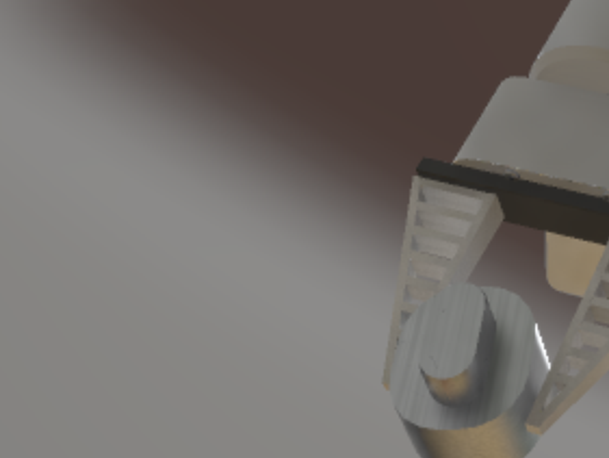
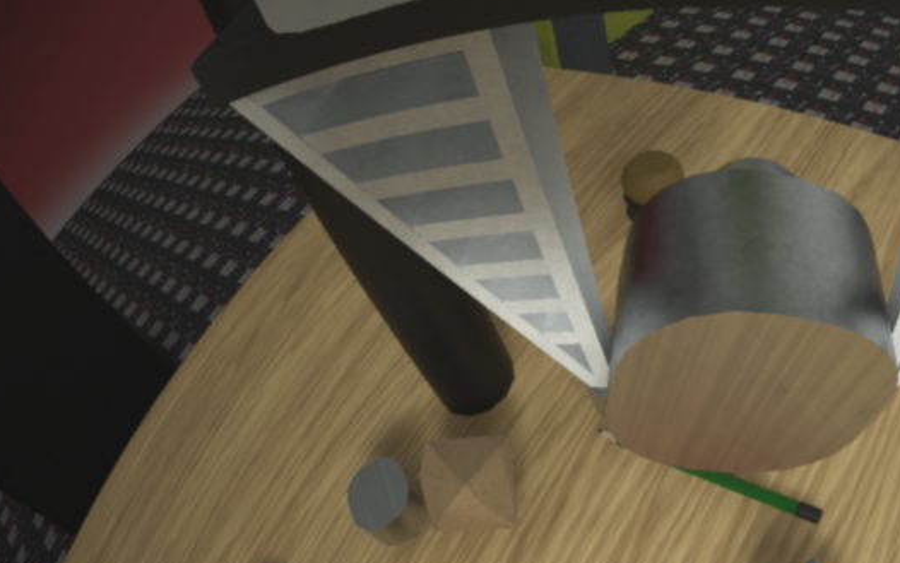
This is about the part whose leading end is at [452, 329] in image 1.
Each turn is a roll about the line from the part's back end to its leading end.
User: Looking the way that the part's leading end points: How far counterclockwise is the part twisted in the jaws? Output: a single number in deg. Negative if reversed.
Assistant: -16.8
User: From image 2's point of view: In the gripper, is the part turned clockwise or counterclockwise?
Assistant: Clockwise
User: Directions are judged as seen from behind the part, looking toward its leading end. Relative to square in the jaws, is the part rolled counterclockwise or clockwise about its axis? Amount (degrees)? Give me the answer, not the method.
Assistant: 16.8 deg clockwise
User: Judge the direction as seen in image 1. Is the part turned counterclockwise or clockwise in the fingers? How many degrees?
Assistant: 16.8 deg counterclockwise
